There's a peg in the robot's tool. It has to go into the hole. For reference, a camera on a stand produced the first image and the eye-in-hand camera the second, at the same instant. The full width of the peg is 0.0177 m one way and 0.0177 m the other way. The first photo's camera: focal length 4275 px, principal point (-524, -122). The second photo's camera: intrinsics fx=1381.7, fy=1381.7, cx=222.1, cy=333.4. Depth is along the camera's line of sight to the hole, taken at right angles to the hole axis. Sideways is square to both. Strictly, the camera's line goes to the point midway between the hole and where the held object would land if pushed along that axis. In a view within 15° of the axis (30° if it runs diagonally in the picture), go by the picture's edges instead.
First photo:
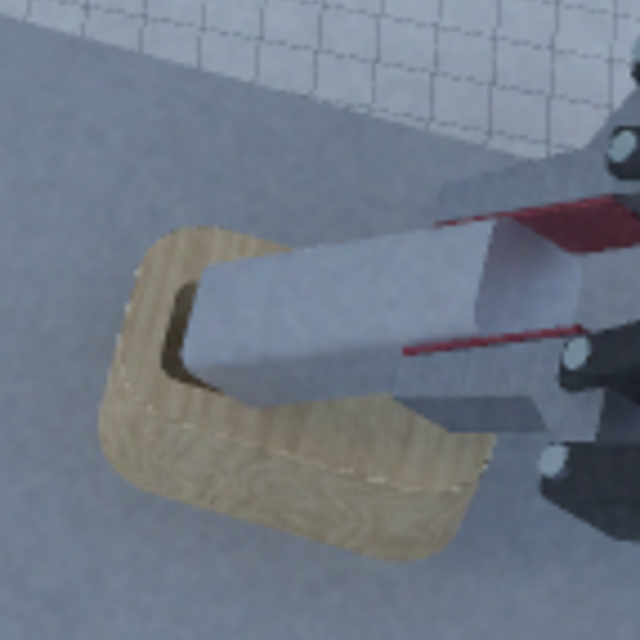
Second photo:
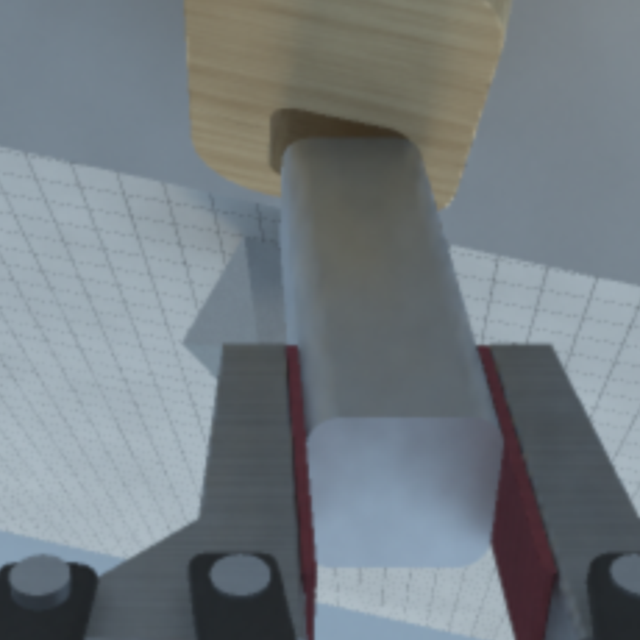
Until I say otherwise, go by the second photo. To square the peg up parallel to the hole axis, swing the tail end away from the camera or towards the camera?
Away
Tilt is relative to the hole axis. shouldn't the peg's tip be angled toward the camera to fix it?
yes
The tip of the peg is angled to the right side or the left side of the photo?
It is angled to the left side.
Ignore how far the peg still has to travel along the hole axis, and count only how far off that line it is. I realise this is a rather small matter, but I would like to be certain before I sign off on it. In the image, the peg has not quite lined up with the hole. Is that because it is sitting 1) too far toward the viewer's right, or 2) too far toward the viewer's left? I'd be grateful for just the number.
1
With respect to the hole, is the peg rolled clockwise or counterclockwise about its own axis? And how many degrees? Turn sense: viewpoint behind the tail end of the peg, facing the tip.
Counterclockwise, 4.2 deg
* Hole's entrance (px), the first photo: (227, 342)
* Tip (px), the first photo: (235, 336)
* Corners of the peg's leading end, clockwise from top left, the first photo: (206, 256), (291, 306), (264, 415), (177, 366)
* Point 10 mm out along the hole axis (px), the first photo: (239, 306)
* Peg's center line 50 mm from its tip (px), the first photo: (477, 302)
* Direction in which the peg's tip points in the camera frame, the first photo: [-0.53, 0.18, 0.83]
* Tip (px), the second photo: (349, 201)
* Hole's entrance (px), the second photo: (337, 154)
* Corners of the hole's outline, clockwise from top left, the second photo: (271, 103), (415, 133), (398, 202), (267, 174)
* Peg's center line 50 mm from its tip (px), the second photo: (389, 433)
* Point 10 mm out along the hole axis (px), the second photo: (321, 221)
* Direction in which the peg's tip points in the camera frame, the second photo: [0.00, -0.53, 0.85]
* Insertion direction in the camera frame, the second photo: [0.24, -0.90, 0.36]
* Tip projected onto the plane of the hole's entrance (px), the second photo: (360, 157)
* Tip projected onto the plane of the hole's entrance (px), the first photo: (227, 359)
